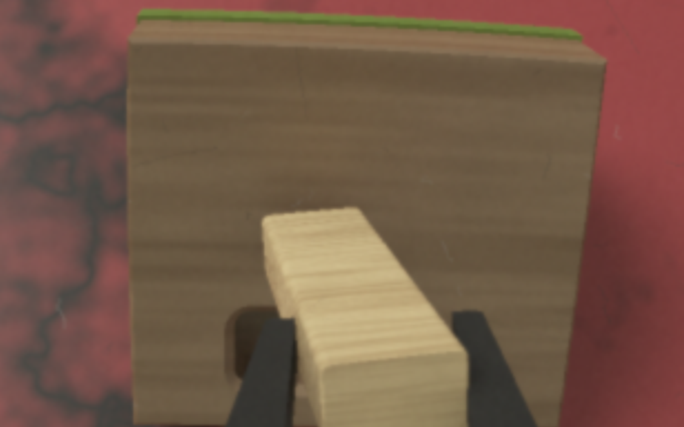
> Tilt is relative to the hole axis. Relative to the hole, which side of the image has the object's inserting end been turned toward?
Left
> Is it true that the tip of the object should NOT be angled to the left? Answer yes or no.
yes
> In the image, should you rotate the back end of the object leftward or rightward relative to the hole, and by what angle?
Leftward, 6°
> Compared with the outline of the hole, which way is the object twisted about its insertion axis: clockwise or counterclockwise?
It's twisted counterclockwise.
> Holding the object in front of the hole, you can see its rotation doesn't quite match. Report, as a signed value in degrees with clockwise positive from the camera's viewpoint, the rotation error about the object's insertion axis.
-6 degrees
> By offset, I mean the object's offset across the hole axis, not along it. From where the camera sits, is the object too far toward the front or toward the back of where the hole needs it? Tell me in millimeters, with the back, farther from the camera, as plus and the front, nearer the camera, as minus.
-22.9 mm
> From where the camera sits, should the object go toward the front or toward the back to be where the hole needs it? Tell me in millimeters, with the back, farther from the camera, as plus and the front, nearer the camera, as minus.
+22.9 mm
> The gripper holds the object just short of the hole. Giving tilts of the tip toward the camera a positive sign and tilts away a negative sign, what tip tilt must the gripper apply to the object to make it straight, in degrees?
+5°
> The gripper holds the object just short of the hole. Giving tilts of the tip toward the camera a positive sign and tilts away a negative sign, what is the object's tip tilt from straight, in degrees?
-5°
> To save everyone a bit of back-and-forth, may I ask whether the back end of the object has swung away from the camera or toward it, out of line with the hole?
Toward
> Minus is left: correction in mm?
-5.0 mm
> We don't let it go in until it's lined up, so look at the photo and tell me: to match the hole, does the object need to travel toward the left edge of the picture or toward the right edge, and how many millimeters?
Toward the left edge, 5.0 mm
